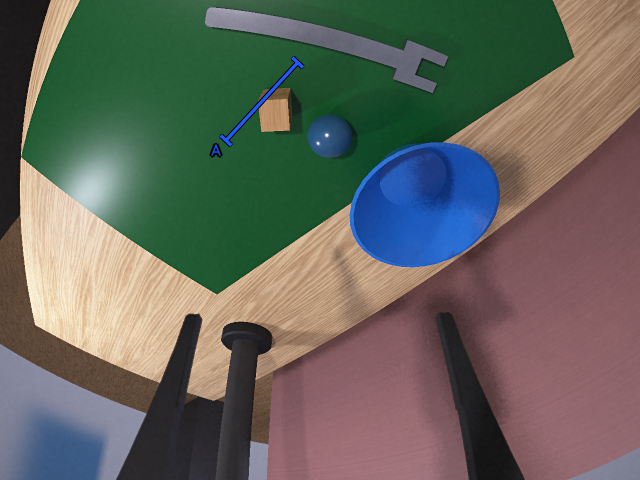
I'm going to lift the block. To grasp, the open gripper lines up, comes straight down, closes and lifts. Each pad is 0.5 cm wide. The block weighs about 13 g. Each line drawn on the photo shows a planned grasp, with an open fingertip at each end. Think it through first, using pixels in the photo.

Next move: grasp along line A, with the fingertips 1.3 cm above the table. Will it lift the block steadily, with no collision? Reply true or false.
Open fingertips: (225, 140) and (297, 62)
Way in: clear.
The fingers overlap it by 1.9 cm from their tips.
They meet a corner or a slope.
That's too steep for friction to hold.
Answer: false
